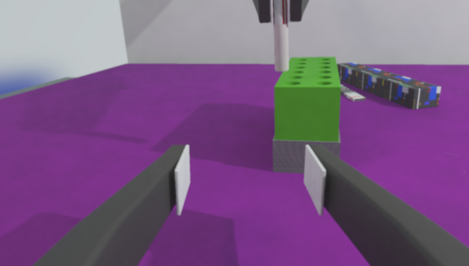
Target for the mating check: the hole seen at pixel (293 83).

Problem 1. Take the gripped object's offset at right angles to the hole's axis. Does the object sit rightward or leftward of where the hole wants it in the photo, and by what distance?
Leftward, 8 mm
